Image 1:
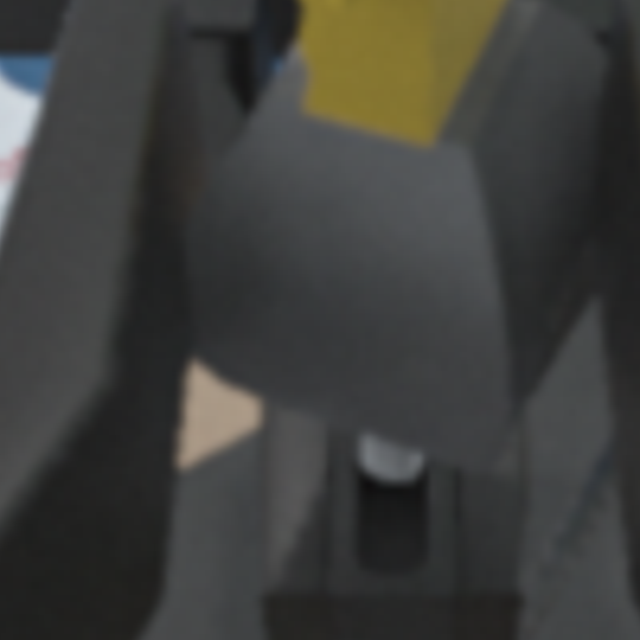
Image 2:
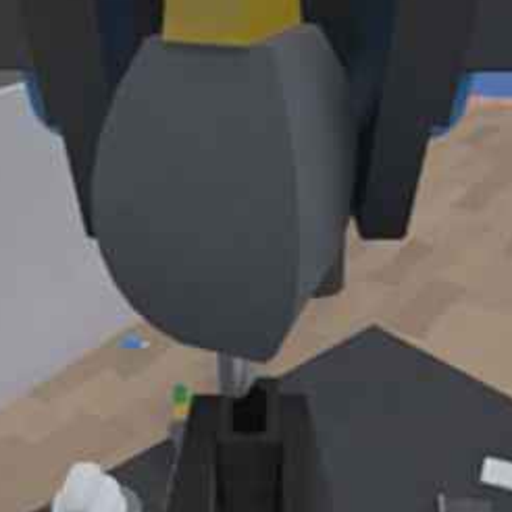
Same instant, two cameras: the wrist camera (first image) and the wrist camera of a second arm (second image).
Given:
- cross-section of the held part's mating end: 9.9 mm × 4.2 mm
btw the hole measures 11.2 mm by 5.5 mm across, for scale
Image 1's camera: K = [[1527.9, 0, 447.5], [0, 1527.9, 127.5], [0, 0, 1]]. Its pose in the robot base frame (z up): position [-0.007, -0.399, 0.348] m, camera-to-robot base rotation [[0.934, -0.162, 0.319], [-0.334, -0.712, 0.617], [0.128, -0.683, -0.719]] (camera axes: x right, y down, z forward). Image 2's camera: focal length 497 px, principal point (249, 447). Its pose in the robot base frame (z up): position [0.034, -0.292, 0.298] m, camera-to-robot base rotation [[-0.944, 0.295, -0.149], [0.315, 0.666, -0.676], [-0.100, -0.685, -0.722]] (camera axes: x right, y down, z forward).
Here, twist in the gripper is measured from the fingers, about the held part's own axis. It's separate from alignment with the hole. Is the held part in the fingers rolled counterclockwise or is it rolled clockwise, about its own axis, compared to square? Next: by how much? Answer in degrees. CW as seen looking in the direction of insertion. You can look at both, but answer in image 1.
21° clockwise
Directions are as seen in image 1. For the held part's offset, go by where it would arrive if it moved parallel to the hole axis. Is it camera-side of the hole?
No.
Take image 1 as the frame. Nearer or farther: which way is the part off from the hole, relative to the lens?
Farther
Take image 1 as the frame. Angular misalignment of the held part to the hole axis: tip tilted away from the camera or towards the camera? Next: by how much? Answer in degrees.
0°
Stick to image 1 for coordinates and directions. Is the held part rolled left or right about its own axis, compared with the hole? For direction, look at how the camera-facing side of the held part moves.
left
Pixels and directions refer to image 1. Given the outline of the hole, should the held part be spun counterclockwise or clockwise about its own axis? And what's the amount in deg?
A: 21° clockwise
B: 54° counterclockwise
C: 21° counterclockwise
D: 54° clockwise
C
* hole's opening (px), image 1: (393, 500)
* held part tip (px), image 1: (408, 423)
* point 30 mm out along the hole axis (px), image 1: (392, 243)
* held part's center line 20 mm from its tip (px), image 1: (410, 245)
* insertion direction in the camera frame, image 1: [-0.02, 0.69, 0.72]
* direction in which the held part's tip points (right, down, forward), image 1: [-0.02, 0.69, 0.72]
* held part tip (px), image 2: (241, 375)
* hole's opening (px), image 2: (249, 407)
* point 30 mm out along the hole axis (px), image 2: (250, 202)
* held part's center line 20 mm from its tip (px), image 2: (239, 231)
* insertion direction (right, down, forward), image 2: [0.00, 0.69, 0.73]
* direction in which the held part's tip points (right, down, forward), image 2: [0.00, 0.69, 0.73]
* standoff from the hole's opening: 7.6 mm
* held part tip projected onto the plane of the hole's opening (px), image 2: (241, 415)
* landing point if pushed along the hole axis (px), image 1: (408, 479)
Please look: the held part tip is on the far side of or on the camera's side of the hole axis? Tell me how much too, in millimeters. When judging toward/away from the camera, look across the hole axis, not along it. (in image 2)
1.8 mm to the camera's side
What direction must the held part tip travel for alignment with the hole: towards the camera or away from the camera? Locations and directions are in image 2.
away
